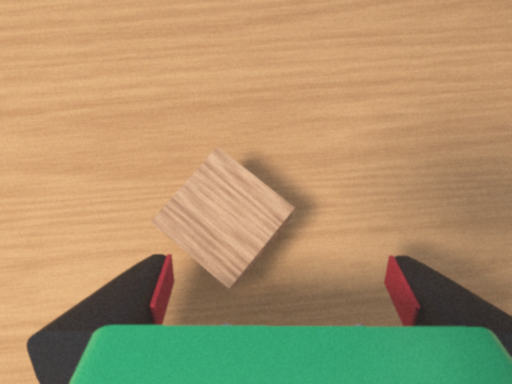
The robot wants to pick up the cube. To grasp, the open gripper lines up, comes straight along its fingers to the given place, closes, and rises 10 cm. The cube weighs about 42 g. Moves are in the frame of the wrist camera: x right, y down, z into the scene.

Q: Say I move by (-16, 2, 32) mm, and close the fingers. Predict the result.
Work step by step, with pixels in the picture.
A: Open fingertips: (153, 258) and (329, 259)
Their height above the table: 9 mm
Way in: clear.
The fingers overlap it by 29 mm from their tips.
They meet a corner or a slope.
That's too steep for friction to hold.
Answer: It slips out as the fingers close.

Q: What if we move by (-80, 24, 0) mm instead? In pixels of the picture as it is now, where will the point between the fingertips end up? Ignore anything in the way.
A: (75, 328)

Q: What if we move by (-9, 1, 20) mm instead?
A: (255, 262)

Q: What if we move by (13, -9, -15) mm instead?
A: (318, 251)

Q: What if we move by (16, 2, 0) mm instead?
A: (320, 272)
